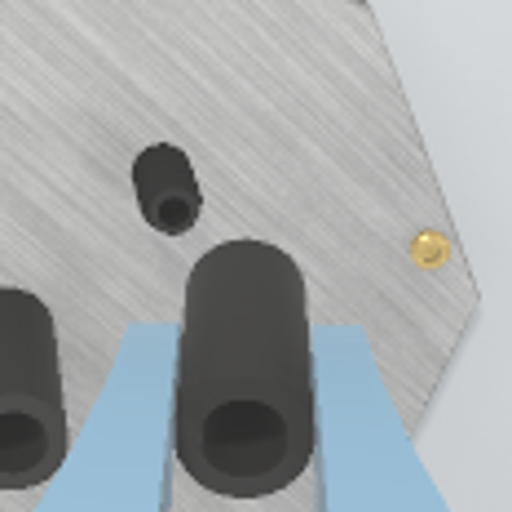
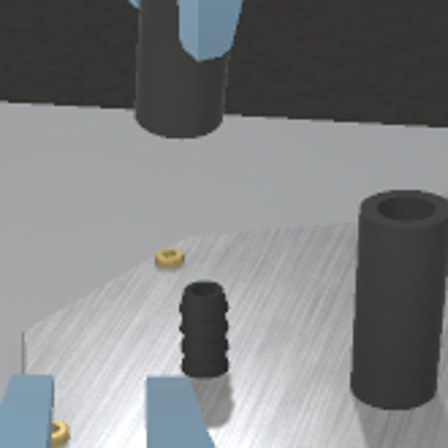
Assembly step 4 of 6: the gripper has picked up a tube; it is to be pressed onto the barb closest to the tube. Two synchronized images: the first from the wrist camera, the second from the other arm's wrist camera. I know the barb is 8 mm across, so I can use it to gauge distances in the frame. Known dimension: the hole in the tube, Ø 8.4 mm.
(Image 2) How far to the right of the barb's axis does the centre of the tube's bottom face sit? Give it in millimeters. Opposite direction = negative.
-3
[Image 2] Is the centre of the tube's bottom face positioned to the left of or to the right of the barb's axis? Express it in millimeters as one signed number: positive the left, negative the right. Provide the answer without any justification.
3
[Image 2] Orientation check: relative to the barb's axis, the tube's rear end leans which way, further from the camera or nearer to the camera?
Nearer
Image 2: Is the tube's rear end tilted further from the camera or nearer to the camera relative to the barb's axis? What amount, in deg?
Nearer, 7.5°
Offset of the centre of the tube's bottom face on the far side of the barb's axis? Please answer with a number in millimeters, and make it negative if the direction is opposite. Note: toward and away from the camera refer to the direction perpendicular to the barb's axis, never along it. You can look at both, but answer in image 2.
4
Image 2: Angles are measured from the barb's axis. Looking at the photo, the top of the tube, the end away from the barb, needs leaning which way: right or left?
left
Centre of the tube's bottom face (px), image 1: (245, 293)
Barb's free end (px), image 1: (173, 212)
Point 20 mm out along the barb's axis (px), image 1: (194, 278)
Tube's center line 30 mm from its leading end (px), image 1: (244, 436)
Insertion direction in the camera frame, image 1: [-0.14, -0.50, 0.85]
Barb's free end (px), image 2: (203, 289)
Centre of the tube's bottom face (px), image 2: (178, 118)
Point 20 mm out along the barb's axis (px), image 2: (201, 170)
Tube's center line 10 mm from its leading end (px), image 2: (183, 54)
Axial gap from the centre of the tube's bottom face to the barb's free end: 27 mm
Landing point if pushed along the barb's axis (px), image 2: (183, 280)
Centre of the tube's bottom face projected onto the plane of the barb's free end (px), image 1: (211, 202)
